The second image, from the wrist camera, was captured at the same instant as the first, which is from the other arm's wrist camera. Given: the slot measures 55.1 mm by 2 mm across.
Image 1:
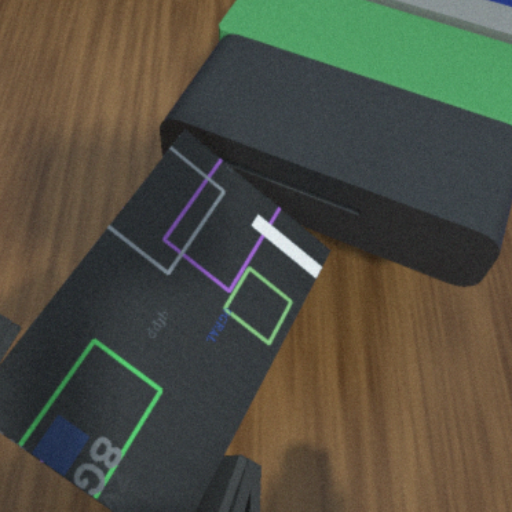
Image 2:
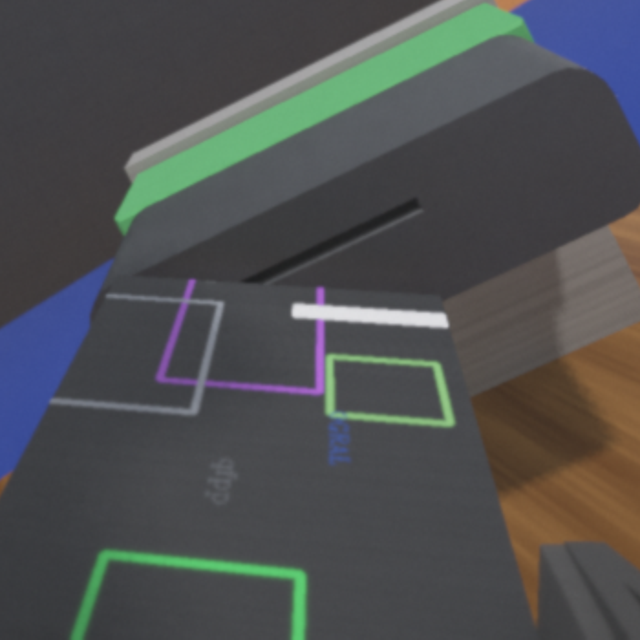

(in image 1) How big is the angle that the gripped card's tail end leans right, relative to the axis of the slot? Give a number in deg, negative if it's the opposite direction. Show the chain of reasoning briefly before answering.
Tip at [259, 191]
50 mm back along its center line: [163, 339]
If it were straight, that would be at [175, 345]
The difference has a component of 13.4 px left
At about 4.2 px/mm, that's 13.4 / 4.2 = 3.2 mm
Its tail end leans asin(3.2 / 50) = 4° that way, so its tip points right
Final answer: -4

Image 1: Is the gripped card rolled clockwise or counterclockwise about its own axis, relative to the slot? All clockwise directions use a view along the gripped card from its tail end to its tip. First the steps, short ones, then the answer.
Across its tip, its midline runs from [188, 132] to [326, 247]
Matched to the slot, that would run from [180, 155] to [343, 229]
So it's rolled about 28° clockwise
Final answer: Clockwise
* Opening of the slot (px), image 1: [266, 177]
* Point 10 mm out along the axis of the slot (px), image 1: [252, 203]
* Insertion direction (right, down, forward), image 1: [0.41, -0.72, 0.55]
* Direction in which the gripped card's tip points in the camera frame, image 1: [0.47, -0.70, 0.54]
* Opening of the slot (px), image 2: [275, 272]
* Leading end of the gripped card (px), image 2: [275, 286]
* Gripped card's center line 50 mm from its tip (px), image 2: [249, 499]
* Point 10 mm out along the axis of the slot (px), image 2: [275, 298]
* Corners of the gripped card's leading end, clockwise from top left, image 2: [125, 274], [431, 294], [431, 299], [125, 279]
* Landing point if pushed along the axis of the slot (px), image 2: [275, 273]
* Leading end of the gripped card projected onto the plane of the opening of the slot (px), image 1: [266, 177]
